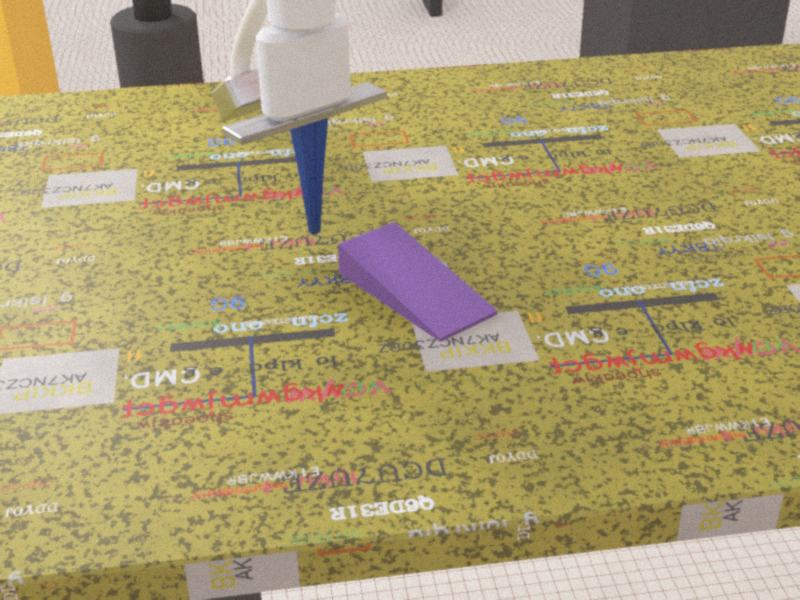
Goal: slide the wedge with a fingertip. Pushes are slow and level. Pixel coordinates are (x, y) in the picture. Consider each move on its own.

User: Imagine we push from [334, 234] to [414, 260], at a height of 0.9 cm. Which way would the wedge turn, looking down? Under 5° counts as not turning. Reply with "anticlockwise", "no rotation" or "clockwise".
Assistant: clockwise

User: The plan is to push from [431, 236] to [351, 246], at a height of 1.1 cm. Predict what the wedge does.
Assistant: It slides, and turns counterclockwise by about 30° (seen from above).

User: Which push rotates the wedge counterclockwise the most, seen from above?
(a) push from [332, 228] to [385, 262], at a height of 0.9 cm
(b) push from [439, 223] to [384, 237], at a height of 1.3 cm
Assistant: (b)
